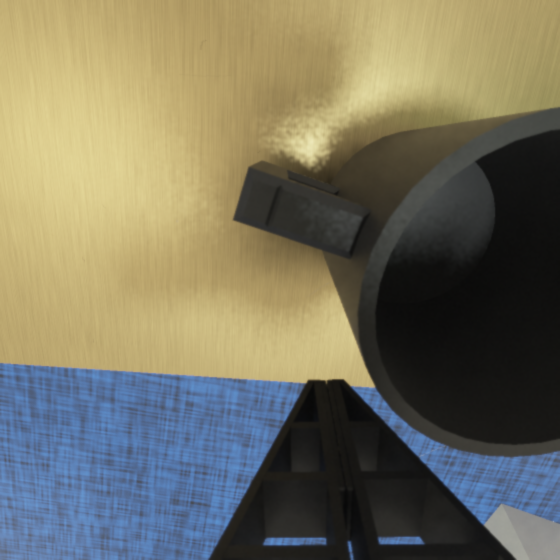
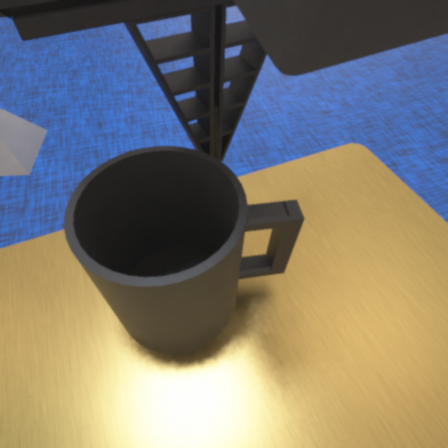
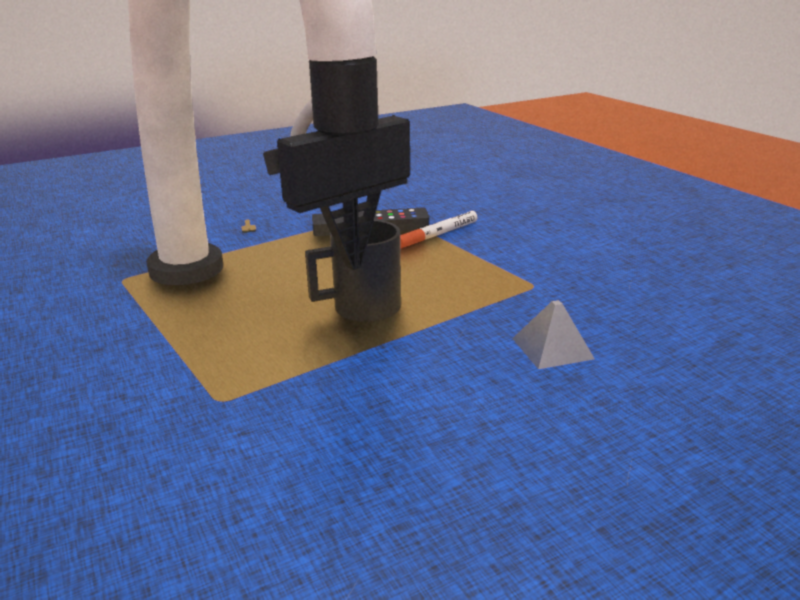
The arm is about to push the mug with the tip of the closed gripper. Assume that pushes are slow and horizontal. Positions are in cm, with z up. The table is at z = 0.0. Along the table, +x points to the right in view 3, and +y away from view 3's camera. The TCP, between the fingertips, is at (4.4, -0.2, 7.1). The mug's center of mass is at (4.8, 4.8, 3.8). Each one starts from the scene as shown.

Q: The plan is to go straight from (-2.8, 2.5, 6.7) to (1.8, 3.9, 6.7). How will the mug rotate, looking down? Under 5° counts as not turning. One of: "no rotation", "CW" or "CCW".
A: no rotation

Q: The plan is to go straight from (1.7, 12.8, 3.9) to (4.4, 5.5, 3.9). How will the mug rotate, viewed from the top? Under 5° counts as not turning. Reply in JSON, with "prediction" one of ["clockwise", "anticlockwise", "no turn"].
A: {"prediction": "no turn"}

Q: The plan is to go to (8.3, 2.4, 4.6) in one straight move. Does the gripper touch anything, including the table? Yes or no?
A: Yes

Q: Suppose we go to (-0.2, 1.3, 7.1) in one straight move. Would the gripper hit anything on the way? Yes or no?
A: No

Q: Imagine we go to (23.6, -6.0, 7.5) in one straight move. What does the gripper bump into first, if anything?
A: Nothing
